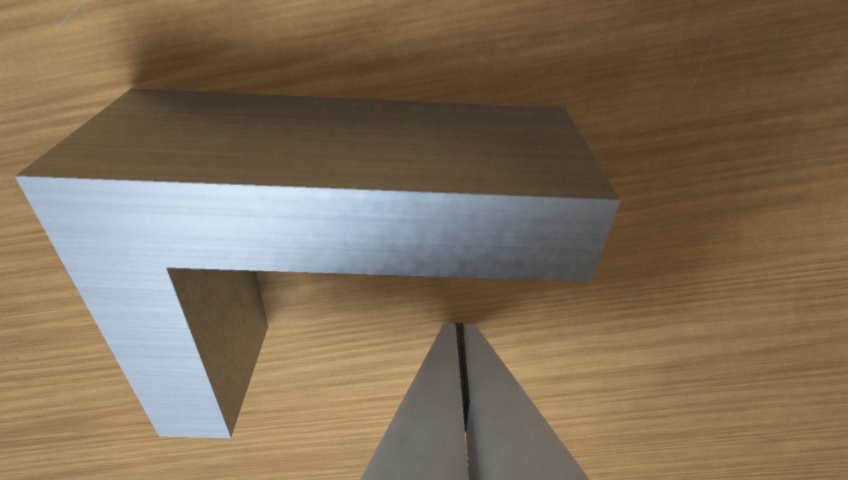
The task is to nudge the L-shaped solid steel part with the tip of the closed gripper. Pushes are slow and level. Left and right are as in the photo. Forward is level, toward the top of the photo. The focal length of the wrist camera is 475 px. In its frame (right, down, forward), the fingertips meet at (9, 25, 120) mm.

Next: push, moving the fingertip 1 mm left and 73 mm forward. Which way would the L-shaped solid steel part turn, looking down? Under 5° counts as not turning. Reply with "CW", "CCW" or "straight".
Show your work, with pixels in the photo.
The push goes from (457, 337) to (473, 31).
In the photo, it goes mostly up.
The center of mass is at (279, 231). Projected to the push's height, it's at (290, 202).
The push's line passes right of the center of mass.
Pushing up, right of the center of mass, turns it counterclockwise.
Answer: CCW
